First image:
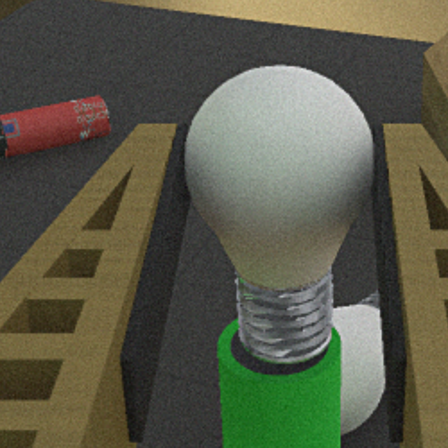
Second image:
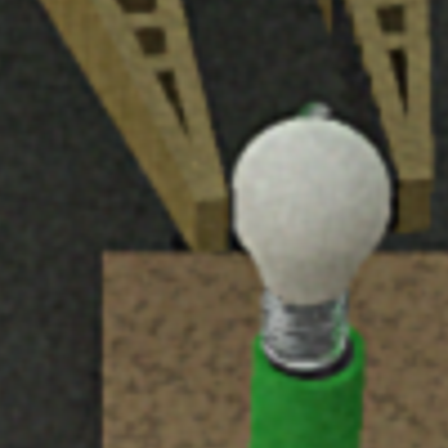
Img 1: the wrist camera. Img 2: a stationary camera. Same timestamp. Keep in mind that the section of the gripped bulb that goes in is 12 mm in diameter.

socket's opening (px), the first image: [279, 343]
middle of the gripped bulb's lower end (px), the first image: [286, 335]
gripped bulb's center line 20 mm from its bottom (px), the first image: [281, 202]
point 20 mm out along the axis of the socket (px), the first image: [276, 208]
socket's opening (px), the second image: [309, 350]
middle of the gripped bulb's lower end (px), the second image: [303, 343]
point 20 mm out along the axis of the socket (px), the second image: [314, 241]
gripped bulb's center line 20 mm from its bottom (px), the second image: [309, 230]
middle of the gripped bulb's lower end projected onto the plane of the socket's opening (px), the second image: [303, 350]
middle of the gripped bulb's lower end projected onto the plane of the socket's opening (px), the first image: [286, 344]
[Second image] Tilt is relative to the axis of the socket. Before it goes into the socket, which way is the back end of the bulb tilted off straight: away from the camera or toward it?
The back end is tilted 2° away from the camera.
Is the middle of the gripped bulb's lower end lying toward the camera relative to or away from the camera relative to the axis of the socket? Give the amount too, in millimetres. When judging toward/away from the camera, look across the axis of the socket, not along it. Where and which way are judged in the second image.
toward, 0.1 mm
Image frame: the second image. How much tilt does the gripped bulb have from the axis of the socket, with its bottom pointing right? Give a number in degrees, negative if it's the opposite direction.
0
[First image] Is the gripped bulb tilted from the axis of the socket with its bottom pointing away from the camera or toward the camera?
away
